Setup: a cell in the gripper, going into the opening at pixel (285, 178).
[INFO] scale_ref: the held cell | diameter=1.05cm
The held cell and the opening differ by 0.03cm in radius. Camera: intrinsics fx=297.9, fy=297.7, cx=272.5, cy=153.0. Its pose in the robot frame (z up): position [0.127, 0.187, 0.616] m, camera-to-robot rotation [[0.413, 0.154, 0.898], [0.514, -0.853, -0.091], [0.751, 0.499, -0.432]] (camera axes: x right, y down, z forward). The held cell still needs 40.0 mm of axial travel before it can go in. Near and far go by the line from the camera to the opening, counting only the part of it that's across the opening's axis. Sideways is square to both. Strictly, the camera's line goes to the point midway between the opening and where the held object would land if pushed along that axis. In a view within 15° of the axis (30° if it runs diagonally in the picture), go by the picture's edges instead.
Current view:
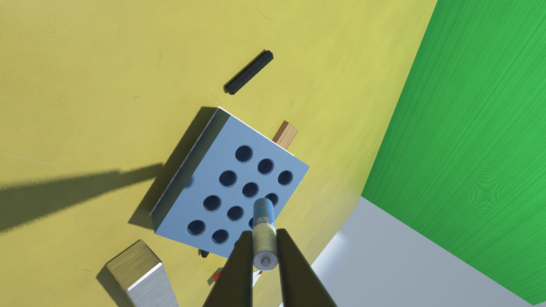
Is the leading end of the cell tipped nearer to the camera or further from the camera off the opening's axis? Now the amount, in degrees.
15° further

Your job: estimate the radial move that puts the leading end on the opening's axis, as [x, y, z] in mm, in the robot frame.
[28.0, 13.4, 17.2]

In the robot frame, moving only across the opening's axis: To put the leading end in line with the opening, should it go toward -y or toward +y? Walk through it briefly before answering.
Move toward the bottom of the picture ≈ -21.6 mm, along [-0.24, -0.96, -0.11]
Move further from the camera ≈ 28.1 mm, along [0.81, -0.26, 0.53]
y: -21.6 × -0.96 + 28.1 × -0.26 = 13.4 mm
So: +y

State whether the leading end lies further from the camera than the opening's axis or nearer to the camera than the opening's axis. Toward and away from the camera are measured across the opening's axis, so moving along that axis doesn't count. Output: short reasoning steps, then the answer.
Leading end at [263, 206], opening at [285, 178]
Gap along the axis ≈ 40.0 mm
Pushed straight in, it lands at [238, 178]
Its miss has a component of 34.5 px nearer to the camera
Scale that way ≈ 1.23 px/mm
Offset = 34.5 / 1.23 = 28.0 mm
So: Nearer

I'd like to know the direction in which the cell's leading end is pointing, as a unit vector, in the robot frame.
[0.77, 0.17, -0.62]

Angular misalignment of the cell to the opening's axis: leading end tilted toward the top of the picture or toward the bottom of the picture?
Up

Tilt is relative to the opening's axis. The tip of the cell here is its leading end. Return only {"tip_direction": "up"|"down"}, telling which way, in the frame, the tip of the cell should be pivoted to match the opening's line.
{"tip_direction": "down"}

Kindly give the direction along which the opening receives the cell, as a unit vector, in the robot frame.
[0.54, -0.04, -0.84]
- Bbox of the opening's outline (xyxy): [278, 171, 292, 185]
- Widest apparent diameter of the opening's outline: 16 px
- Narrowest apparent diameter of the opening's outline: 13 px
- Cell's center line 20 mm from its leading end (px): [264, 227]
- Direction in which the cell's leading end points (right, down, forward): [-0.05, -0.34, 0.94]
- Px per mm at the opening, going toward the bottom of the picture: 1.4
